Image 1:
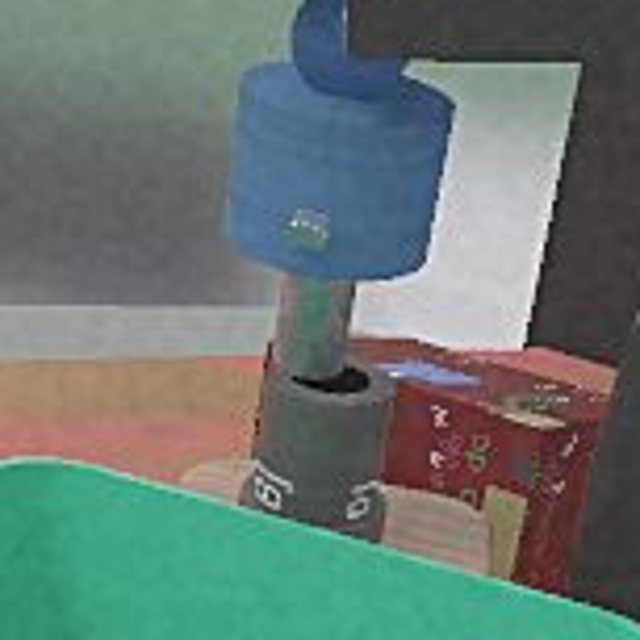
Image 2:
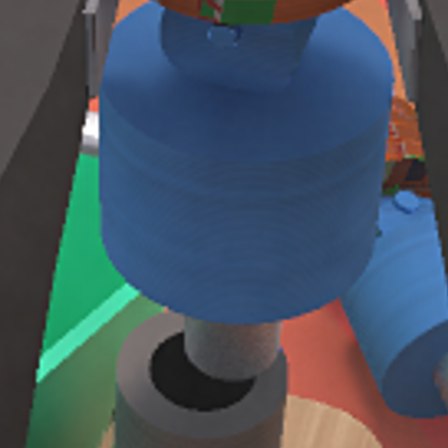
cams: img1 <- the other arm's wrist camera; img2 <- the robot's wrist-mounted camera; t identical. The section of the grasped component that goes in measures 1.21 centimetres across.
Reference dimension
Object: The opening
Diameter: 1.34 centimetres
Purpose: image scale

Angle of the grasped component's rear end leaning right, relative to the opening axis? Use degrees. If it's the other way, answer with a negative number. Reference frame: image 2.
-1

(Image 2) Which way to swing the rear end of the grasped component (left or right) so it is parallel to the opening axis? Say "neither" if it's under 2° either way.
neither

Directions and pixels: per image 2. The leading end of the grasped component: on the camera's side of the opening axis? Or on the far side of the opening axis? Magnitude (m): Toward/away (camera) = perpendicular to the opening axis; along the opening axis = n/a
0.004 m to the far side
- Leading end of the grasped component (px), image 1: (306, 364)
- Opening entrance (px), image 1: (330, 377)
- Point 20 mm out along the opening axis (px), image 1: (347, 259)
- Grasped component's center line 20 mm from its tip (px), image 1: (324, 248)
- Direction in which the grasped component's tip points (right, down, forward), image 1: [-0.11, 0.80, 0.58]
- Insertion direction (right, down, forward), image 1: [-0.10, 0.82, 0.57]
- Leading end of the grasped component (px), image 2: (231, 345)
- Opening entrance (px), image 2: (202, 368)
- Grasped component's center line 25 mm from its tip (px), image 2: (239, 196)
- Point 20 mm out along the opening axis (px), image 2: (211, 249)
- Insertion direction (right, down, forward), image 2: [-0.06, 0.85, 0.52]
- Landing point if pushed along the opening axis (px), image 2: (231, 348)
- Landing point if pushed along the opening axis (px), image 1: (306, 367)

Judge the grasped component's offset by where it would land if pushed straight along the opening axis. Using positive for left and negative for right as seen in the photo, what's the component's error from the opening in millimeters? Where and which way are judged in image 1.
+4 mm
